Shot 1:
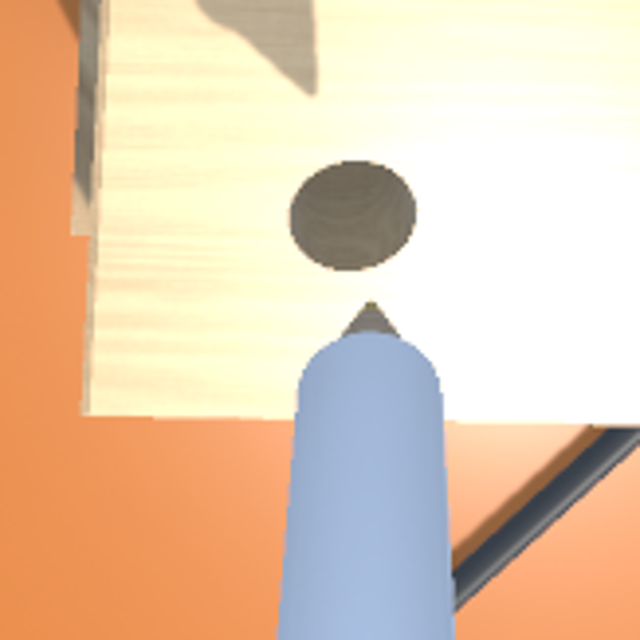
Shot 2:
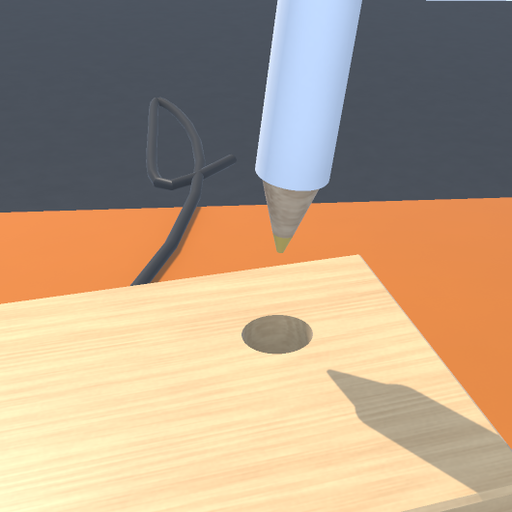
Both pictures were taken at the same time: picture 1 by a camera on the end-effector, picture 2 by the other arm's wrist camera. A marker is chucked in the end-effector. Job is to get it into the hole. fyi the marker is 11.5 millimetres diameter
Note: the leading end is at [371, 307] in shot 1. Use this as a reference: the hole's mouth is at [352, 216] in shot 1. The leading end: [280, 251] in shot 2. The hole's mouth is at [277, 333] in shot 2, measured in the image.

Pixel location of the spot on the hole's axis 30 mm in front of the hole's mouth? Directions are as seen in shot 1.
[386, 419]
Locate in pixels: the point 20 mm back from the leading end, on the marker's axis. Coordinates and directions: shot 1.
[369, 439]
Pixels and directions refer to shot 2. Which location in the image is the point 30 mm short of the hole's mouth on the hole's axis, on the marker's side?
[277, 171]
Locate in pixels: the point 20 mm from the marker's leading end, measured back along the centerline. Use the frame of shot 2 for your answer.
[298, 137]
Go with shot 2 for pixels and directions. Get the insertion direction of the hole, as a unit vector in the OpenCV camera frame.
[-0.04, 0.88, 0.47]
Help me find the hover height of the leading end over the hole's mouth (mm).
16.7 mm
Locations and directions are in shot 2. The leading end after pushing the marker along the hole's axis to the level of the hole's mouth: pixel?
[280, 338]
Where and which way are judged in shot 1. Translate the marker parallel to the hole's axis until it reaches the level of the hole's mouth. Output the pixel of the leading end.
[353, 203]
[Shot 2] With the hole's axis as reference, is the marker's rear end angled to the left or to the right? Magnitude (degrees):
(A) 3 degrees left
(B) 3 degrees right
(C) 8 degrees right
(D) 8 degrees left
C
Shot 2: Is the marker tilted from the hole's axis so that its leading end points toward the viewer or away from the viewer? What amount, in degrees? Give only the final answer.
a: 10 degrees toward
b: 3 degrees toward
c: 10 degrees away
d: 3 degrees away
d
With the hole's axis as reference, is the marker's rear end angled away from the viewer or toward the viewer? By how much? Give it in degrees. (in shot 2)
toward, 3 degrees
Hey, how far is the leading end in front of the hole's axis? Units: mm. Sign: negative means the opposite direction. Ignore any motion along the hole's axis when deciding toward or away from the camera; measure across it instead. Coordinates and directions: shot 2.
1.4
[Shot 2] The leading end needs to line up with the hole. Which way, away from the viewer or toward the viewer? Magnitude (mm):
away, 1.4 mm
